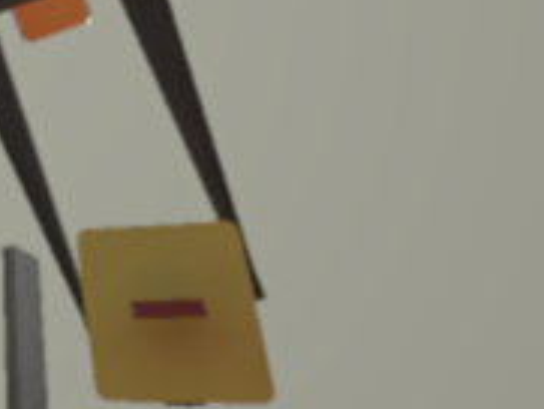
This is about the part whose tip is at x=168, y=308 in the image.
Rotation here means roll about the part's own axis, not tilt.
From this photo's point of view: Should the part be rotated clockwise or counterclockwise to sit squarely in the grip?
counterclockwise

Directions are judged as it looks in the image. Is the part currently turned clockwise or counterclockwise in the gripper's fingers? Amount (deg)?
12° clockwise
